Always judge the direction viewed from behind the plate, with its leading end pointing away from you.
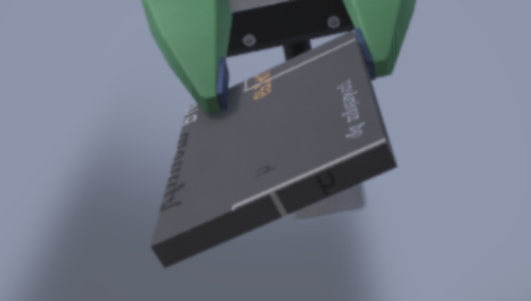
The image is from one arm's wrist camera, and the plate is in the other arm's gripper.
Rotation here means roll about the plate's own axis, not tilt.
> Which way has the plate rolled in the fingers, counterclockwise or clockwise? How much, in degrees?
14° clockwise
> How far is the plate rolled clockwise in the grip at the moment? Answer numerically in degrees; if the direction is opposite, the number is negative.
14
